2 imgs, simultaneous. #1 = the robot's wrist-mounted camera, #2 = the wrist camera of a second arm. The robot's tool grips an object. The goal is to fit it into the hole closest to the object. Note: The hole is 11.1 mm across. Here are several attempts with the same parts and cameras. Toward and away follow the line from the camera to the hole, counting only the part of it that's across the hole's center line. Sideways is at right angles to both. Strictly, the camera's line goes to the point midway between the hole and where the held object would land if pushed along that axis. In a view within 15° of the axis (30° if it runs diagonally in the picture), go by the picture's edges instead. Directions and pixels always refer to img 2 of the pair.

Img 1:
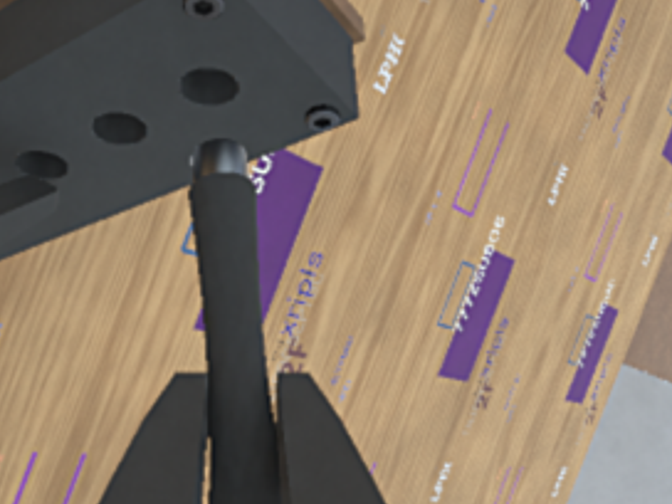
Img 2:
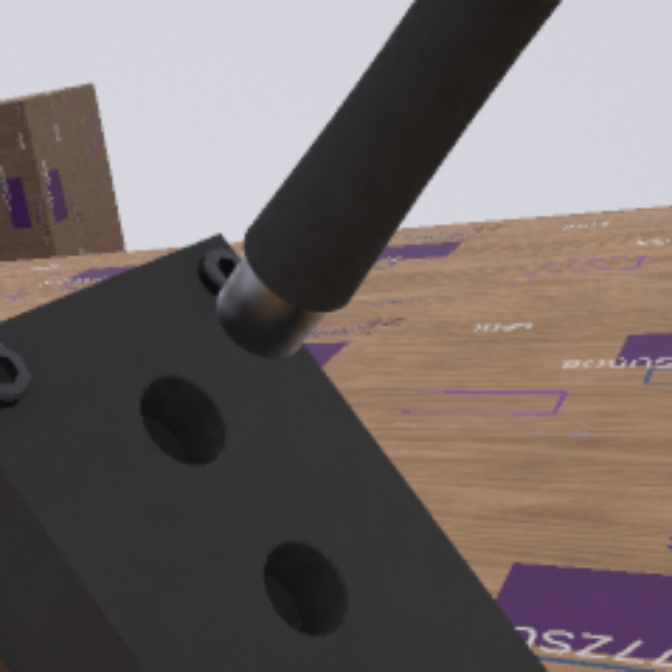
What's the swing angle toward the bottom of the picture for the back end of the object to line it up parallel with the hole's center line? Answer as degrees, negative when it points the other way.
+8.4
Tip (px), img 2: (258, 321)
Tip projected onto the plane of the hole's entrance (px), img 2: (175, 401)
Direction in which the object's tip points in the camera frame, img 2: [-0.37, 0.52, 0.77]

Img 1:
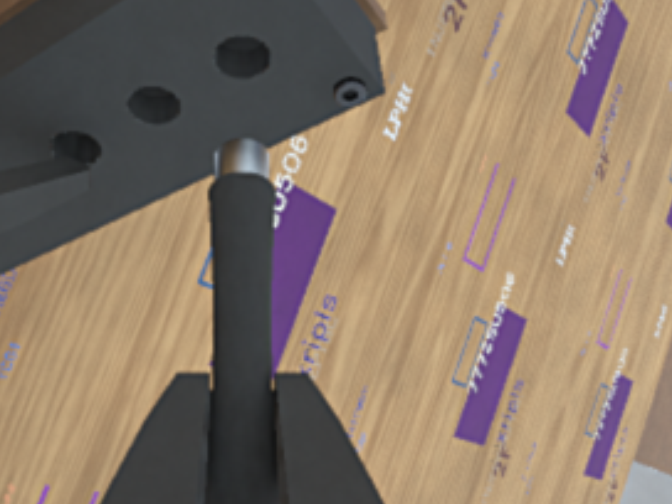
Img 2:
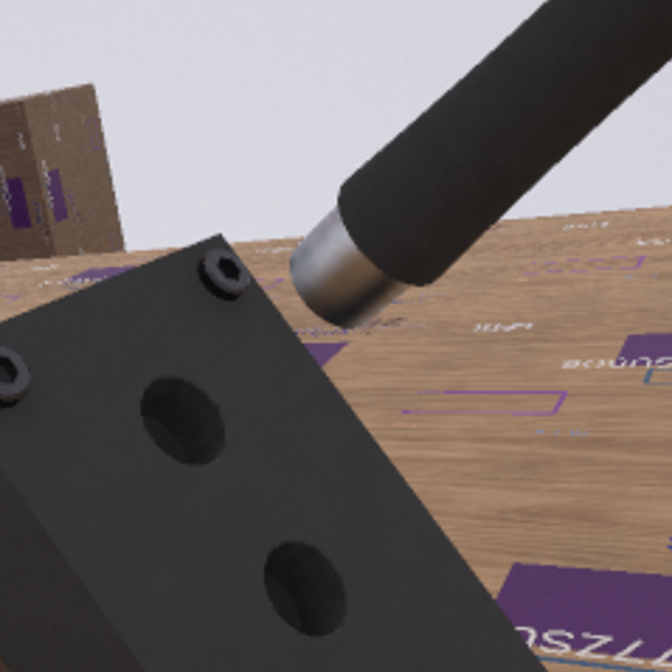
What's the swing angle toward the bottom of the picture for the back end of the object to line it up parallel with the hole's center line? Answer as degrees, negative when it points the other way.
0.0
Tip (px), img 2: (329, 286)
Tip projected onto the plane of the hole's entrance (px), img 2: (184, 420)
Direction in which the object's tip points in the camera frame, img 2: [-0.49, 0.44, 0.75]

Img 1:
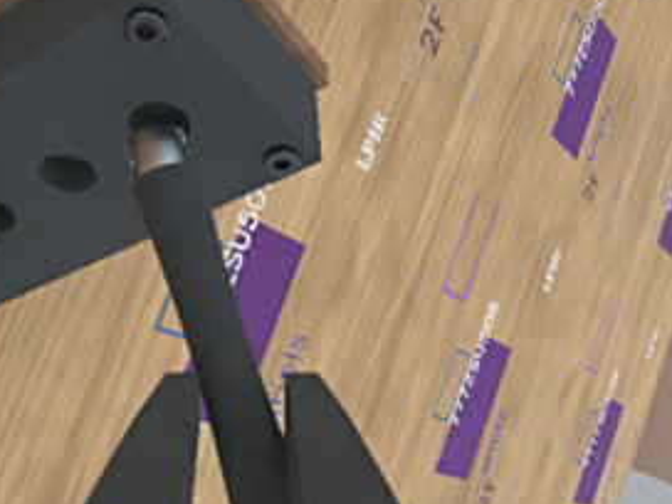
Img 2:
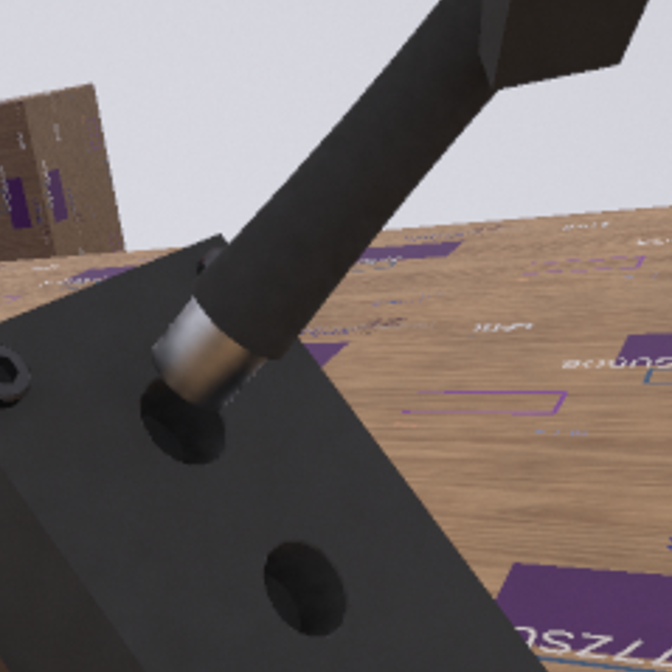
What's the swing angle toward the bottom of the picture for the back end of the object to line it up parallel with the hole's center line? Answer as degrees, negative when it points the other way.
+5.5
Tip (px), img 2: (187, 378)
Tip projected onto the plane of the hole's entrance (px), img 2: (152, 412)
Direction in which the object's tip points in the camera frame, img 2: [-0.57, 0.65, 0.49]
